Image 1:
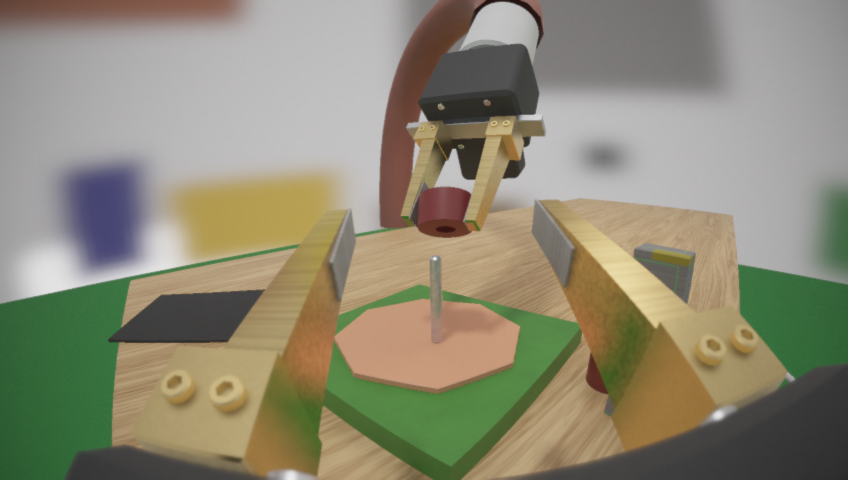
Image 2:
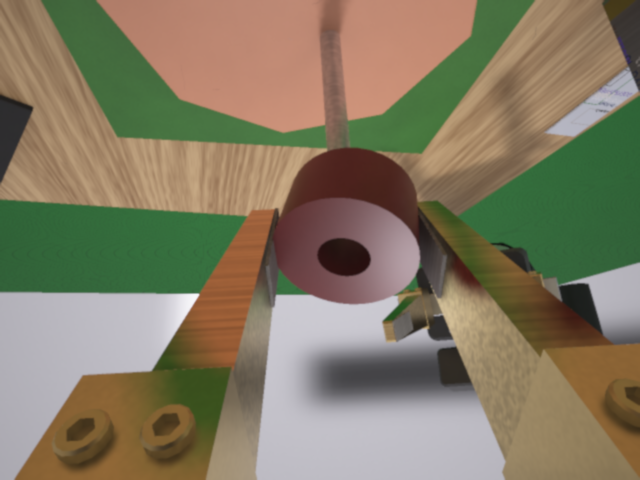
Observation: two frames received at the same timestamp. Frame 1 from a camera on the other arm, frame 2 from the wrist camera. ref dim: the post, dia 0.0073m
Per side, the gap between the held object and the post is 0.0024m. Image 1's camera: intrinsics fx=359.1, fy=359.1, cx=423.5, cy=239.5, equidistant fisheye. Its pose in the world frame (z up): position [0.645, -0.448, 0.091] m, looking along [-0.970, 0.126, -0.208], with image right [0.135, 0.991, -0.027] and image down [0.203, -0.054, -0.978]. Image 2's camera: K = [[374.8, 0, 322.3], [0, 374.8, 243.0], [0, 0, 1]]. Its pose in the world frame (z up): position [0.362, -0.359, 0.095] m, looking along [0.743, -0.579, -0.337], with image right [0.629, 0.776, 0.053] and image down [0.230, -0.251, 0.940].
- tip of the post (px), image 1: [435, 256]
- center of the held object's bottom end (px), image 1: [445, 229]
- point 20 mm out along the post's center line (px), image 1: [434, 222]
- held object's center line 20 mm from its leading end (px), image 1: [446, 198]
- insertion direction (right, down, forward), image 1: [0.03, 0.98, 0.21]
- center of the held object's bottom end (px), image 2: [352, 203]
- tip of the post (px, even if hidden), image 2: [340, 175]
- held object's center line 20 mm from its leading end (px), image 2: [343, 257]
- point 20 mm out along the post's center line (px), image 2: [345, 237]
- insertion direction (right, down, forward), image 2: [-0.05, -0.94, 0.34]
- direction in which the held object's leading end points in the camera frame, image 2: [0.16, -0.68, 0.72]
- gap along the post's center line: 14.3 mm
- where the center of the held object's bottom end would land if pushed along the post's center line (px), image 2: [348, 157]
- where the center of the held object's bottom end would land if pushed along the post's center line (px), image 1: [445, 252]
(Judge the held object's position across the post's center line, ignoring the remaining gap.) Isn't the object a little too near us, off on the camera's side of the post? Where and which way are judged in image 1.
No
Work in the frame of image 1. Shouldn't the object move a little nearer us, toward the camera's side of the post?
Yes
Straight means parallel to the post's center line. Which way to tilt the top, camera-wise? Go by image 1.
Toward the camera.
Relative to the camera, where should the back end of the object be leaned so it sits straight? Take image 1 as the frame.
Toward the camera
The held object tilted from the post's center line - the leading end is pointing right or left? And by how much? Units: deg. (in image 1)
left, 2°
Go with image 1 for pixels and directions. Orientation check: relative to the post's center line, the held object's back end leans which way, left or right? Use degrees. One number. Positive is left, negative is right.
-2
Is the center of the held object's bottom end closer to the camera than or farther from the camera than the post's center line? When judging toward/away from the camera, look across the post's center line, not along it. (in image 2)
closer
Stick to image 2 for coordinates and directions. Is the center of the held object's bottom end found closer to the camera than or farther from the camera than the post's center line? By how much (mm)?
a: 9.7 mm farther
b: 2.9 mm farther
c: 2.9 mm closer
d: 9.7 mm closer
d
